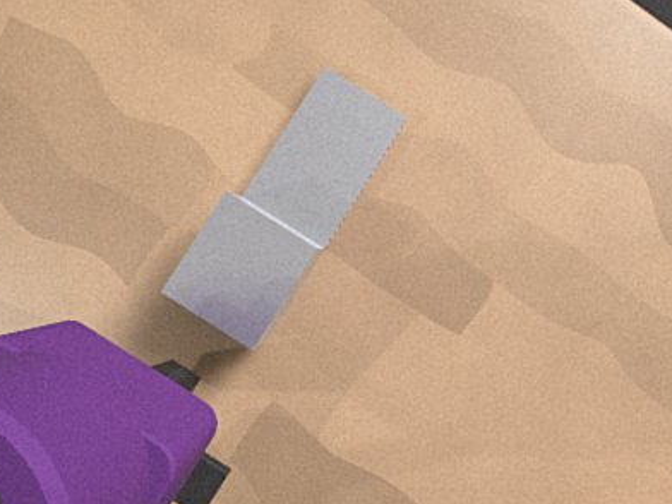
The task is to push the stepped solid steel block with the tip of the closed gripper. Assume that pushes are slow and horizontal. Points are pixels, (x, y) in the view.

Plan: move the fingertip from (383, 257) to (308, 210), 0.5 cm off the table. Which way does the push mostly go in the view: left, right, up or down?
left

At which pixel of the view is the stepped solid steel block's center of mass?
(267, 241)

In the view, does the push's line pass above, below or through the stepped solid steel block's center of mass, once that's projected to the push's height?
Above it

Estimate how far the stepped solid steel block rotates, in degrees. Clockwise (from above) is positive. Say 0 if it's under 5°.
-22
